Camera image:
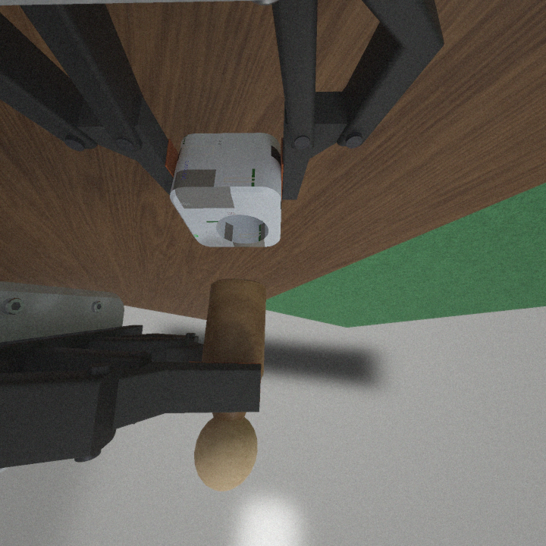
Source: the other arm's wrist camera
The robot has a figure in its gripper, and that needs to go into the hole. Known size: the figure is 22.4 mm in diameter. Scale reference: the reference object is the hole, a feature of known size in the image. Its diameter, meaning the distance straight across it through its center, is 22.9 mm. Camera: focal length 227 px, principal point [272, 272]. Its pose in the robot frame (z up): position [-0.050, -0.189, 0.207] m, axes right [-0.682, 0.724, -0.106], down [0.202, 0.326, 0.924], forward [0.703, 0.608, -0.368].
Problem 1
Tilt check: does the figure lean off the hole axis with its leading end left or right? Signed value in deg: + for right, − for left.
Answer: 0.8
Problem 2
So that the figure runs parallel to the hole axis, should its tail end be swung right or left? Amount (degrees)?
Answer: right, 0.8°
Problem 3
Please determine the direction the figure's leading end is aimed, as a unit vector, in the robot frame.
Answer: [0.04, -0.08, -1.00]
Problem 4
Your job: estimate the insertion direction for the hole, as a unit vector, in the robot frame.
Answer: [0.08, -0.07, -0.99]
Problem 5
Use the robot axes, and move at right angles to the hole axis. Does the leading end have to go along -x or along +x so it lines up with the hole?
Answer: -x
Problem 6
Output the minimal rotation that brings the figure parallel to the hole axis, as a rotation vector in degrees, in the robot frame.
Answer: [0, -2, 0]
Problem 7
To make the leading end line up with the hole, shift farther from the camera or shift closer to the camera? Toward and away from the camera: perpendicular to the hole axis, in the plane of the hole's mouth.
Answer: closer
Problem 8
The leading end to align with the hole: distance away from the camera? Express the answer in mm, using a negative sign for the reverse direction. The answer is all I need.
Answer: -2.9
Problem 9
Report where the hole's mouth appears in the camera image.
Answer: [242, 230]
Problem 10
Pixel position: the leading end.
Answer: [239, 287]
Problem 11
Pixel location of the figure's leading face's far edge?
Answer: [238, 293]
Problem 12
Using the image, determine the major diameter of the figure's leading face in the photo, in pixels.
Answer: 53 px
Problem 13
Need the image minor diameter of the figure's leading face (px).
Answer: 15 px
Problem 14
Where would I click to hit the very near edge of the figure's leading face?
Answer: [239, 278]
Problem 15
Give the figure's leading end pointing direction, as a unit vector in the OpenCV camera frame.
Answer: [0.02, -0.94, 0.35]
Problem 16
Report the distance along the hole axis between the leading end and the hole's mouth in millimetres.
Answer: 25.1 mm
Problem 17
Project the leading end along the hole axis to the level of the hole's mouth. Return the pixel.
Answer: [242, 234]
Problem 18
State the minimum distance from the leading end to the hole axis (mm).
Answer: 2.9 mm
